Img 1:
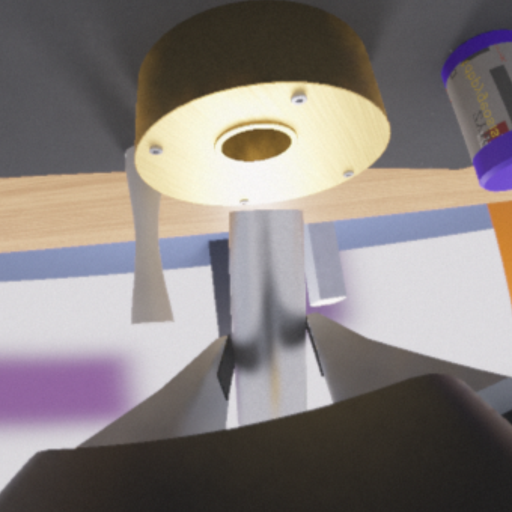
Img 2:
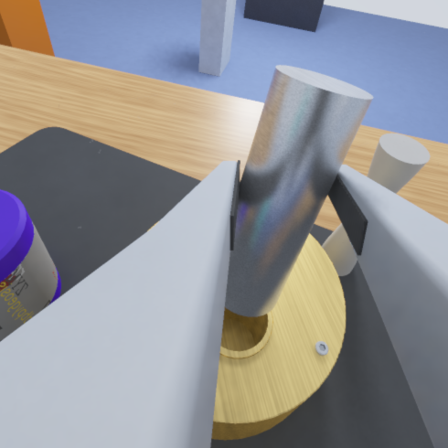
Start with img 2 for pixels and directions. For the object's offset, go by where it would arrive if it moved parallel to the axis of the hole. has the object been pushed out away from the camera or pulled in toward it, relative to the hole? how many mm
pushed out away from the camera, 1 mm

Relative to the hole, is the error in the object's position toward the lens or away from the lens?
Away from the lens

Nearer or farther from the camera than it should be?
farther

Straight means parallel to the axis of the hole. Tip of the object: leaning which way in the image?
Left

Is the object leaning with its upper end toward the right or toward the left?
Its upper end is leaning toward the right.

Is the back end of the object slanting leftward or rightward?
It slants rightward.

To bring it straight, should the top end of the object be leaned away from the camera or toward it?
Lean it 16 degrees toward the camera.

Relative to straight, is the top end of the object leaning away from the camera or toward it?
It leans 16 degrees away from the camera.

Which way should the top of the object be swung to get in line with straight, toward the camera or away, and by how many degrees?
Toward the camera, 16°
